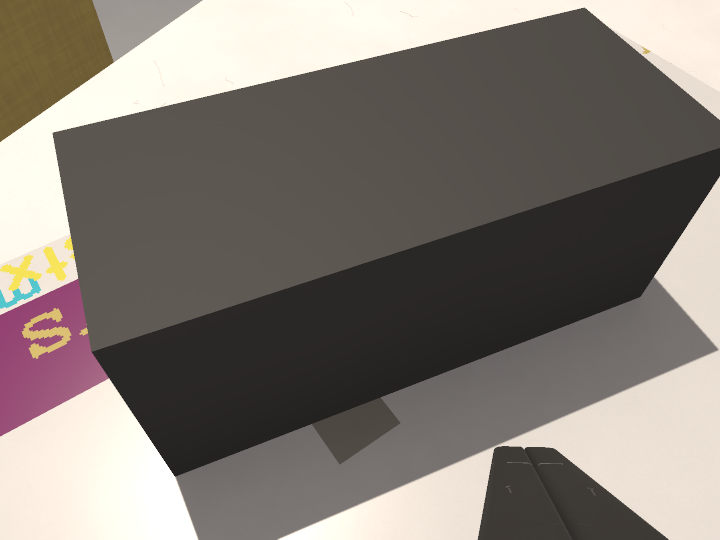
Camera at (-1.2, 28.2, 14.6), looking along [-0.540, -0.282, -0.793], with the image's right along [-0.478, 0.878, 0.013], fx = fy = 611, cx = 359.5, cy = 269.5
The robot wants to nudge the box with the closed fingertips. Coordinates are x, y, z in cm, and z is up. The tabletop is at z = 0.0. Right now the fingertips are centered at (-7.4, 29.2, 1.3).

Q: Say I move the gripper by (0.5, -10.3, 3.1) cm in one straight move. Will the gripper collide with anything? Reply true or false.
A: true

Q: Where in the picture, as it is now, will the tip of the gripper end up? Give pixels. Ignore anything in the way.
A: (110, 209)

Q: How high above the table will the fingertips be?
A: 4.4 cm

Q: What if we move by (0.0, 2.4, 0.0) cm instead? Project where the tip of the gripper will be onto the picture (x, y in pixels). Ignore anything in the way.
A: (630, 509)
